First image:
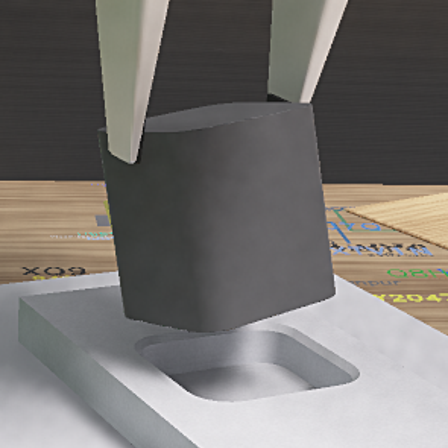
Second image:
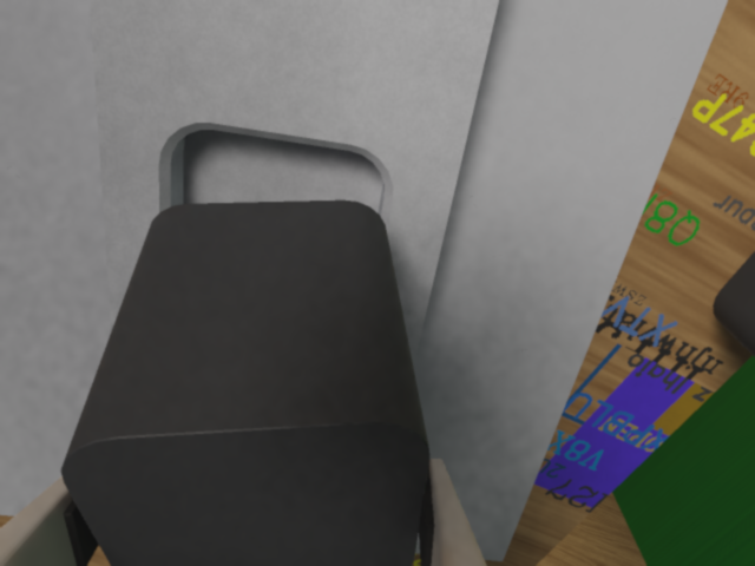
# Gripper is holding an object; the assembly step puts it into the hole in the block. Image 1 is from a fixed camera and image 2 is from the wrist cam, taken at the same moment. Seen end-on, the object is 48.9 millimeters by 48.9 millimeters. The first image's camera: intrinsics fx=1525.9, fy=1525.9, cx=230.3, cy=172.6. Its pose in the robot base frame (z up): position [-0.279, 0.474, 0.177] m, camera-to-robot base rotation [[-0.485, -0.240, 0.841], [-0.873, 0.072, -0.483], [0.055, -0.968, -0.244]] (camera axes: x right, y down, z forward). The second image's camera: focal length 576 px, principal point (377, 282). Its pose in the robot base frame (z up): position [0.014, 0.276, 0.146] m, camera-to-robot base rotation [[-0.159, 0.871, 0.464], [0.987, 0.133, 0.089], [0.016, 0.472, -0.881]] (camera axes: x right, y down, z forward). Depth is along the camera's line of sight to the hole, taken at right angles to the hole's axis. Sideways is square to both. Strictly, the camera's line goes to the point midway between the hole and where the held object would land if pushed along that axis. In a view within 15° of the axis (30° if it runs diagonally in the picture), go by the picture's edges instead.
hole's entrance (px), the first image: (245, 358)
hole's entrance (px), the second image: (272, 243)
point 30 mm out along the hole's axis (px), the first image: (251, 259)
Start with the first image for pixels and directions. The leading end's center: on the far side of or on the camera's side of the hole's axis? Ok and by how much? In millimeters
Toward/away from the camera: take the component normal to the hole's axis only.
2.9 mm to the far side
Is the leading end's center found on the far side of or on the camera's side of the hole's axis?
far side
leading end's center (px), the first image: (229, 304)
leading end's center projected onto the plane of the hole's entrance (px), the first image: (226, 354)
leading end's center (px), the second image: (276, 294)
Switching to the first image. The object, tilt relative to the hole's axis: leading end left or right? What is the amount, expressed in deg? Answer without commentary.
11 deg right
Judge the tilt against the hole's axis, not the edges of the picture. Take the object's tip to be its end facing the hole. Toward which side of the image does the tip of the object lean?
Right
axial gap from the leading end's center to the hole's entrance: 15.1 mm
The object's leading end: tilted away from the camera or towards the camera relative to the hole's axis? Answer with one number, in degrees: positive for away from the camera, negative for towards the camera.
-6
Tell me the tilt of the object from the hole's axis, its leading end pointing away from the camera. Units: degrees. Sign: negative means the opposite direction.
-6
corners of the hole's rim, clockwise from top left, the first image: (129, 340), (275, 320), (366, 377), (210, 403)
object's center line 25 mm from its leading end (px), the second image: (271, 379)
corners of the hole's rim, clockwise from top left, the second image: (167, 125), (391, 159), (359, 340), (169, 317)
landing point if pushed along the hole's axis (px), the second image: (284, 265)
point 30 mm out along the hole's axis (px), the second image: (251, 306)
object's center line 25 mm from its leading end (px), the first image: (217, 219)
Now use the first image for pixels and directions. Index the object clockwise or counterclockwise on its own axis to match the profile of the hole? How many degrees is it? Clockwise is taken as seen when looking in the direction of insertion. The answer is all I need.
8 deg clockwise
